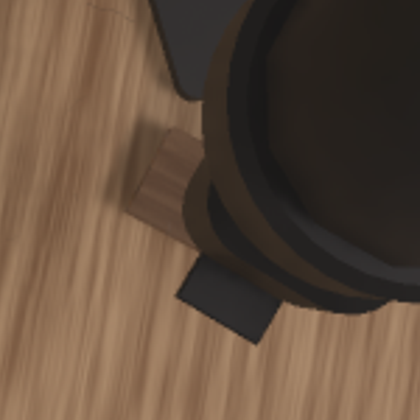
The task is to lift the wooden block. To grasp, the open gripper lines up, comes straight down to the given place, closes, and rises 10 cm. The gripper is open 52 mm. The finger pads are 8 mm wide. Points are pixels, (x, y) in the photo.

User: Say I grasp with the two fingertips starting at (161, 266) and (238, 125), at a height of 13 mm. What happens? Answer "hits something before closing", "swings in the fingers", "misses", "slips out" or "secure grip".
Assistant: secure grip
